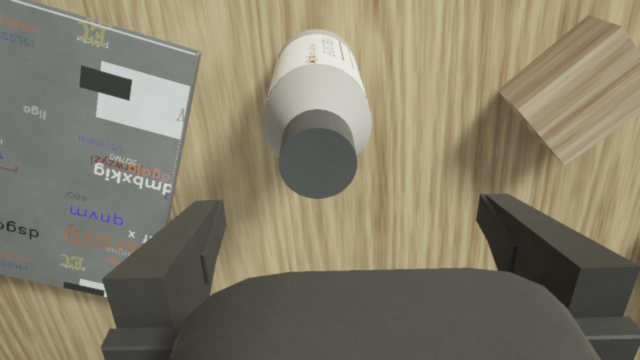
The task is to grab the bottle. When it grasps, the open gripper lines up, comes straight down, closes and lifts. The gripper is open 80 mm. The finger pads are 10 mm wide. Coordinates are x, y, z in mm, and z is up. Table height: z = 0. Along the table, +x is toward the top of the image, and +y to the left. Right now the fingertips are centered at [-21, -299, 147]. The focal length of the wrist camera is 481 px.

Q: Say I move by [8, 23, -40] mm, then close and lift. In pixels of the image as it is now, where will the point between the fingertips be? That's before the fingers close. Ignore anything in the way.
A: [284, 136]

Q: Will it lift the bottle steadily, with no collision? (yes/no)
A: yes

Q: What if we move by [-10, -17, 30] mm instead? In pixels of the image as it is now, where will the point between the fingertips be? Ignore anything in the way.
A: [419, 299]

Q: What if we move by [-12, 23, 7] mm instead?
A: [277, 254]

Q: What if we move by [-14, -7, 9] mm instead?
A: [372, 264]

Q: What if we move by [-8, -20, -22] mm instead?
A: [402, 195]
